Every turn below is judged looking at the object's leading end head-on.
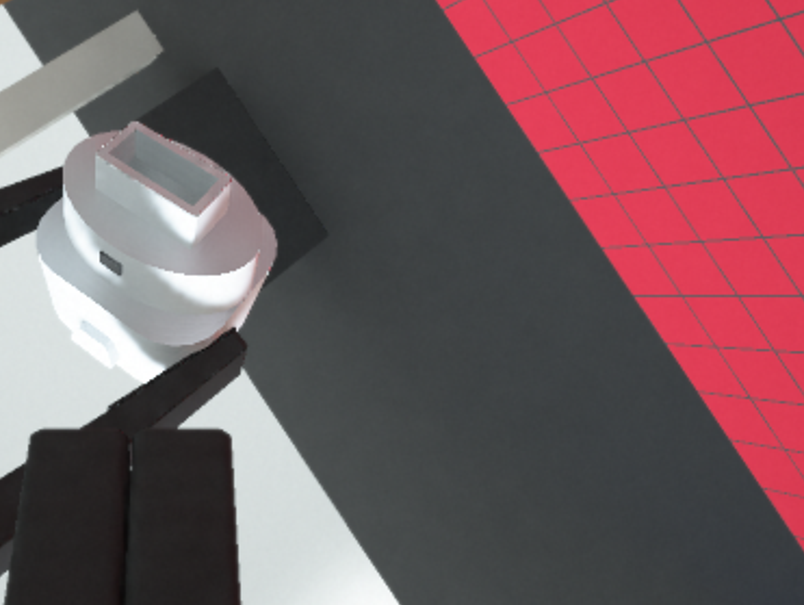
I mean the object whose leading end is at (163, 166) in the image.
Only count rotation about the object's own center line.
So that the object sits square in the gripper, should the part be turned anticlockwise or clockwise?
Clockwise
